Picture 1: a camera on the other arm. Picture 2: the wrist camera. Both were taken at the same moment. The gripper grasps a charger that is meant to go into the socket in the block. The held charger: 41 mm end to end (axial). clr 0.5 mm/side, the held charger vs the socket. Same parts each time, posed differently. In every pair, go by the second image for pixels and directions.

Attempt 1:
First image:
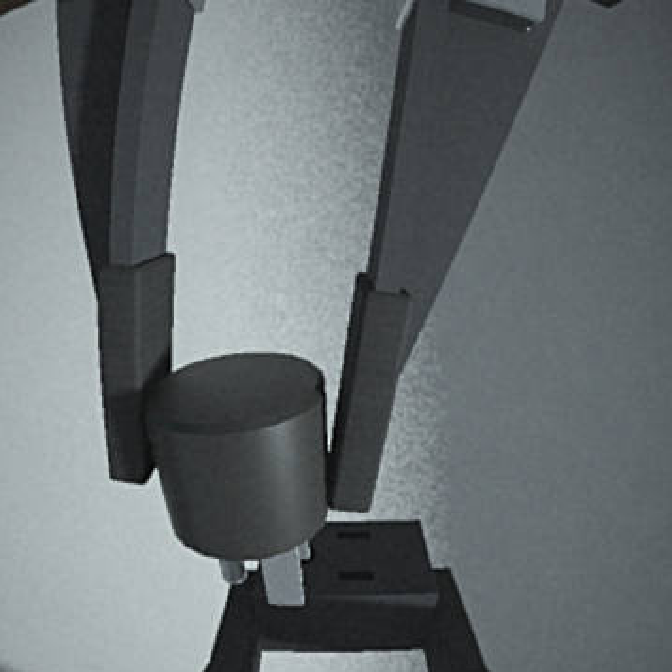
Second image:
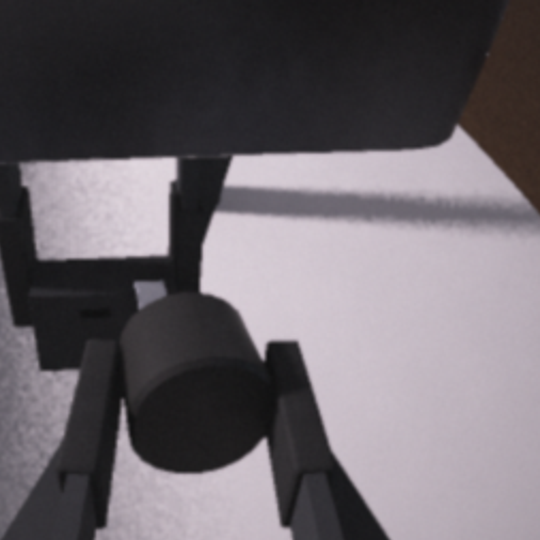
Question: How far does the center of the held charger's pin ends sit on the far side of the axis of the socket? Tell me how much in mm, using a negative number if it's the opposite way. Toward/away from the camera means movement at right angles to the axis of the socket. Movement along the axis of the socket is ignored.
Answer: -8
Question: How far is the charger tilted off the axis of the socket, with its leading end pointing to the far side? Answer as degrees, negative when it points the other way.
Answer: -0.7
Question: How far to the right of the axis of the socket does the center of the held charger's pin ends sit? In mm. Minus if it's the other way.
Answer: 14
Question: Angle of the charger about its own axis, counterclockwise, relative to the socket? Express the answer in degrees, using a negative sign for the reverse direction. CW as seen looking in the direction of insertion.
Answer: -2.1

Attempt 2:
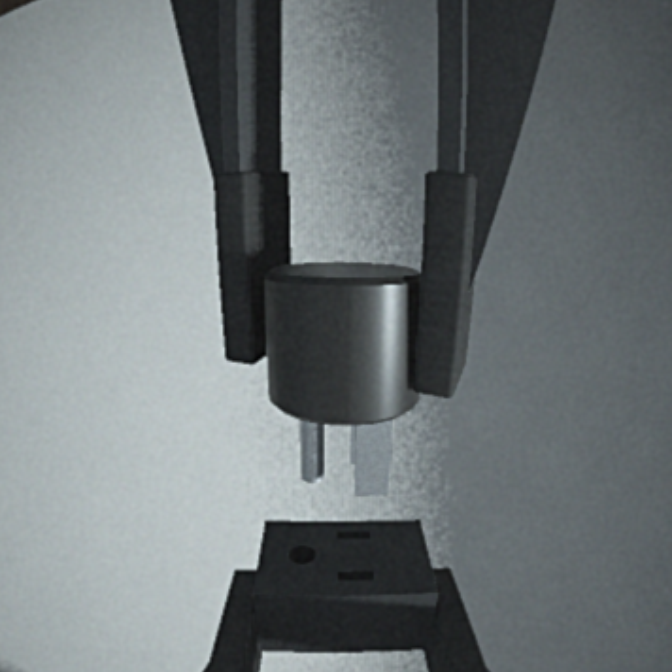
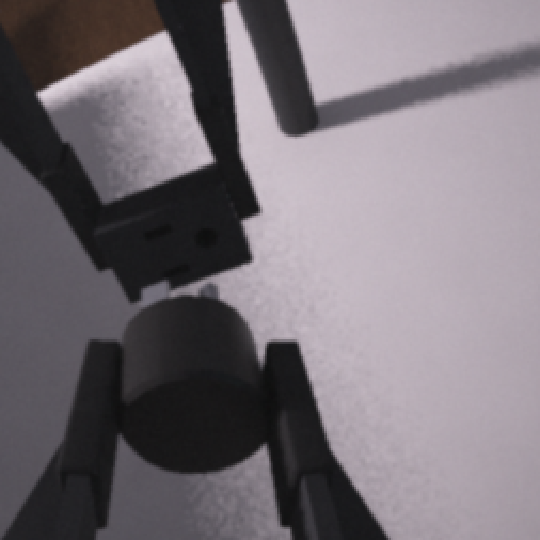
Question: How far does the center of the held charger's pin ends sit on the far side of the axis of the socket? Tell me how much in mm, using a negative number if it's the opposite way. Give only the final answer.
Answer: 6
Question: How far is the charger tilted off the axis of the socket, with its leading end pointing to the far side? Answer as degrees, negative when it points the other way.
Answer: -3.0
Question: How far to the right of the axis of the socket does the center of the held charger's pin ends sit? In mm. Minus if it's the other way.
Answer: 0
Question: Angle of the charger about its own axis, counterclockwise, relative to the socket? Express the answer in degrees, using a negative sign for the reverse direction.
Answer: 1.6

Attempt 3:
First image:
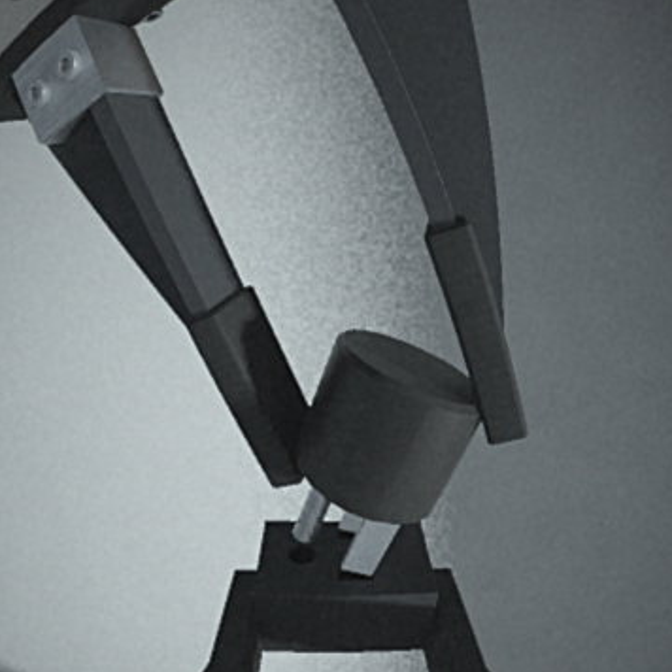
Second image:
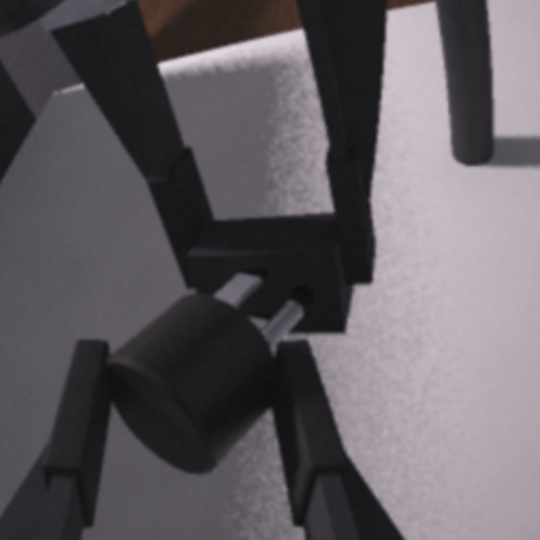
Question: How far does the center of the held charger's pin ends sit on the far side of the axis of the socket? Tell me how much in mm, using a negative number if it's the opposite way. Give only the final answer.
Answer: 0
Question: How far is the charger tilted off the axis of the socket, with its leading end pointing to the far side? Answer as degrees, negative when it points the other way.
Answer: -10.5
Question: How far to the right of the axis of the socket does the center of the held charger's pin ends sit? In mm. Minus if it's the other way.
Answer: 0
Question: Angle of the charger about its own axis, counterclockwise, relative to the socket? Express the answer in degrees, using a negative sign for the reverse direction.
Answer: 0.7

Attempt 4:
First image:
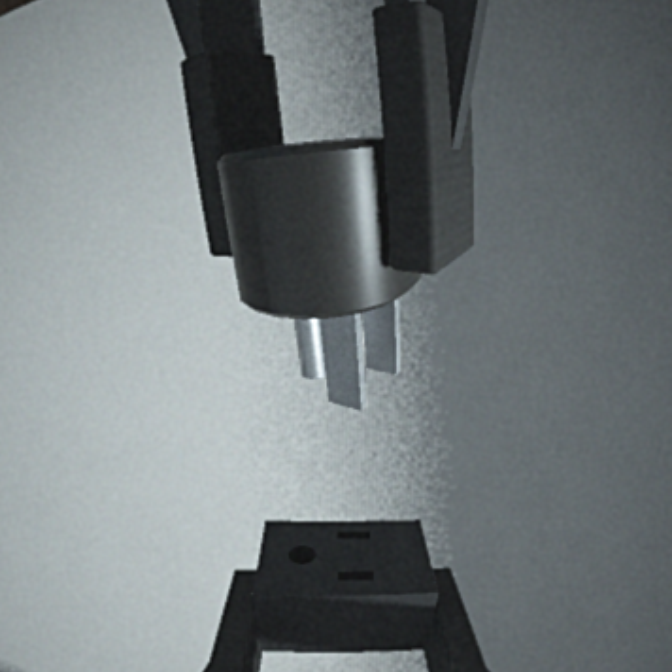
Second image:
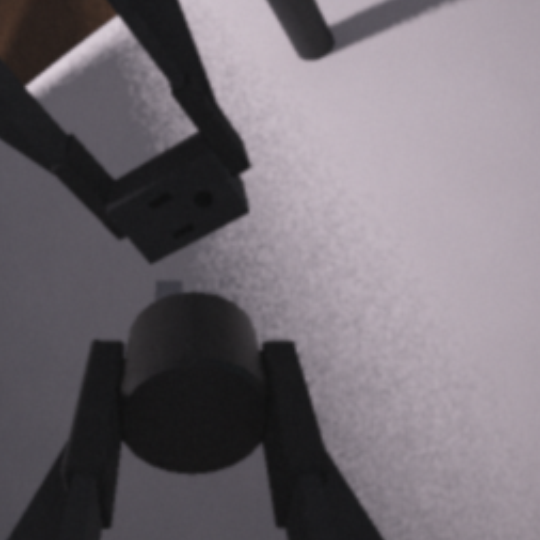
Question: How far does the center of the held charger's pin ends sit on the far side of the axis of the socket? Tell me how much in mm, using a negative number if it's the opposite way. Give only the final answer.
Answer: 5
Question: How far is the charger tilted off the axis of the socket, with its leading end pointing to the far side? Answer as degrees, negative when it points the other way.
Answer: 9.4
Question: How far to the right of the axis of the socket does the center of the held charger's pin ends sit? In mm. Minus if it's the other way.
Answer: 1
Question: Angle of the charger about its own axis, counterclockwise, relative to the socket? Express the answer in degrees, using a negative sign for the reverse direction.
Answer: -33.5
